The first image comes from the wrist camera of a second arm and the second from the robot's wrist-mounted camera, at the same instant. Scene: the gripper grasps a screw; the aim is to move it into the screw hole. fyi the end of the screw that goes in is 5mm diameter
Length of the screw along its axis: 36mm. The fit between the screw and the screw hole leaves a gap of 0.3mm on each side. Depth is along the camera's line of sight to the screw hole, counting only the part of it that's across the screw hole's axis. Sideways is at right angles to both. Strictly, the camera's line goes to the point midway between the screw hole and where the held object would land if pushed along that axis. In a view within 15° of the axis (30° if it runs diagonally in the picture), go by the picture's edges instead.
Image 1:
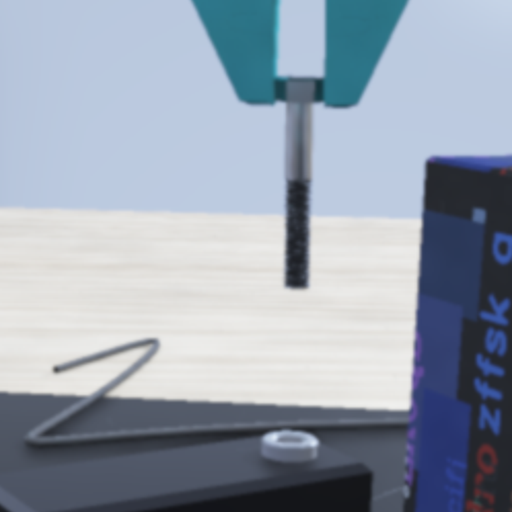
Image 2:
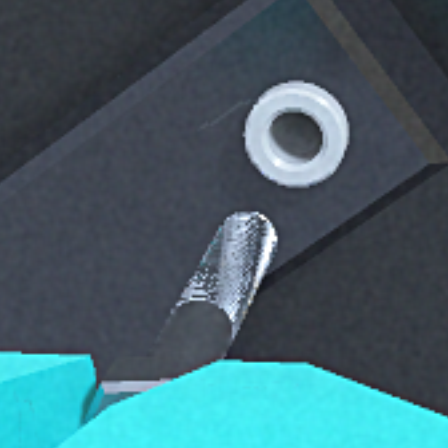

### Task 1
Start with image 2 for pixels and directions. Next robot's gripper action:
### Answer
It's lined up and straight, so push it straight in.
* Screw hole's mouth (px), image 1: (289, 438)
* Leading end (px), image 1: (296, 287)
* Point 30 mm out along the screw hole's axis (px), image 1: (296, 276)
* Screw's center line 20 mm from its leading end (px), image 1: (298, 173)
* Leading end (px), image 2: (248, 237)
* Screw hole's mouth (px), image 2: (294, 139)
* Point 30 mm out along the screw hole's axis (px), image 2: (243, 246)
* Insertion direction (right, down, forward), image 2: [0.04, -0.37, 0.93]
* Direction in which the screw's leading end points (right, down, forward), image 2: [0.06, -0.38, 0.92]
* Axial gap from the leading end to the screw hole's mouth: 28 mm
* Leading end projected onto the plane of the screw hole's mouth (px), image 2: (295, 139)
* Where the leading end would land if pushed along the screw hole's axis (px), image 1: (290, 438)
